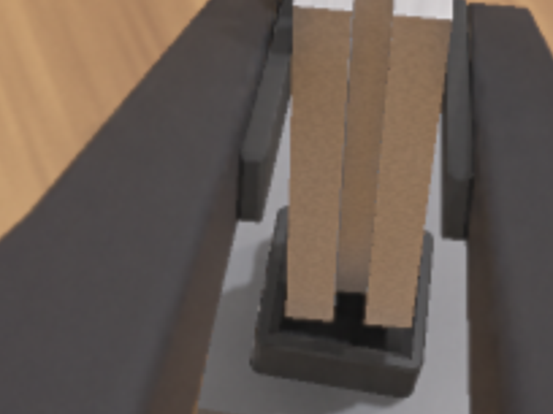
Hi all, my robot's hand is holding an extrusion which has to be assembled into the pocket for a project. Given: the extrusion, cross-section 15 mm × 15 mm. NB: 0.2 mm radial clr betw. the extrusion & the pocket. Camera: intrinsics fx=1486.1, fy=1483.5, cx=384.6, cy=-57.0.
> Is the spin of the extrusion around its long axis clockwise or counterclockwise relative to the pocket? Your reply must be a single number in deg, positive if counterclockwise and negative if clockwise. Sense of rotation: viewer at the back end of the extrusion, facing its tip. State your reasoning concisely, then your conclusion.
Across its tip, its midline runs from [293, 263] to [414, 274]
Matched to the pocket, that would run from [293, 262] to [414, 275]
So it's rolled about 2° counterclockwise
Answer: 2
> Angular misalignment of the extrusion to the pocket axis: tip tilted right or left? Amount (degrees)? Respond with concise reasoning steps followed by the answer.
Tip at [353, 268]
30 mm back along its center line: [365, 115]
If it were straight, that would be at [394, 120]
The difference has a component of 29.3 px left
At about 9.17 px/mm, that's 29.3 / 9.17 = 3.2 mm
Its back end leans asin(3.2 / 30) = 6° that way, so its tip points right
Answer: right, 6°
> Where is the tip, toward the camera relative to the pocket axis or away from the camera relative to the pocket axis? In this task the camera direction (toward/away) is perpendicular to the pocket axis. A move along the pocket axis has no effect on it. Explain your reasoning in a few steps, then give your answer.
Tip at [353, 268], pocket at [348, 284]
Gap along the axis ≈ 6.0 mm
Pushed straight in, it lands at [346, 294]
Its miss has a component of 10.2 px toward the camera
Scale that way ≈ 6.85 px/mm
Offset = 10.2 / 6.85 = 1.5 mm
Answer: toward
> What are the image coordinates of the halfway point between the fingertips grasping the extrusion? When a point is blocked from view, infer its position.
[374, 16]
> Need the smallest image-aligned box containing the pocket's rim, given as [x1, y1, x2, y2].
[279, 223, 413, 349]
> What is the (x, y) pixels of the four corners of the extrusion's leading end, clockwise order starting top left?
[299, 213], [417, 223], [411, 327], [286, 316]
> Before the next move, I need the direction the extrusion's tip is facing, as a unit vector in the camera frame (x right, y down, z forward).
[-0.06, 0.71, 0.70]
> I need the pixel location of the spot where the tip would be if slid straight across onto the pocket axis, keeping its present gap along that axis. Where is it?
[355, 258]
